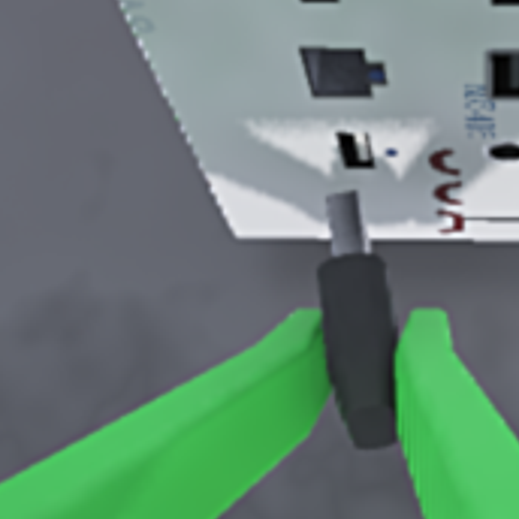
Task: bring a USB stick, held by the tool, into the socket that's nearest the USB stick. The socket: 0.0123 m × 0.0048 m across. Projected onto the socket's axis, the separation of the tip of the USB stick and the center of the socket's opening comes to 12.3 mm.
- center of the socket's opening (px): (355, 150)
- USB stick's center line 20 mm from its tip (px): (362, 337)
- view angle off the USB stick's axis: 52°
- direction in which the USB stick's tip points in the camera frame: [-0.18, -0.78, 0.60]
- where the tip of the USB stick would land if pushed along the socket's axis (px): (353, 138)
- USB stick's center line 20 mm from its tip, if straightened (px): (339, 355)

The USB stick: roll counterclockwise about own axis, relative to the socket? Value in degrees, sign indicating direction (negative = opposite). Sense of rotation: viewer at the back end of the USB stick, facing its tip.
2

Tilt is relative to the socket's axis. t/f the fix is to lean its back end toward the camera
false

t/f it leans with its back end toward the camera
true

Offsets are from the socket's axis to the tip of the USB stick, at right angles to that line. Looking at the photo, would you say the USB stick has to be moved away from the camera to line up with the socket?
Yes

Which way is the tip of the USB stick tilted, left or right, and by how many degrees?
Left, 8 degrees

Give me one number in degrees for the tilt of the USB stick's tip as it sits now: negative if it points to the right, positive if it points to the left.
+8°
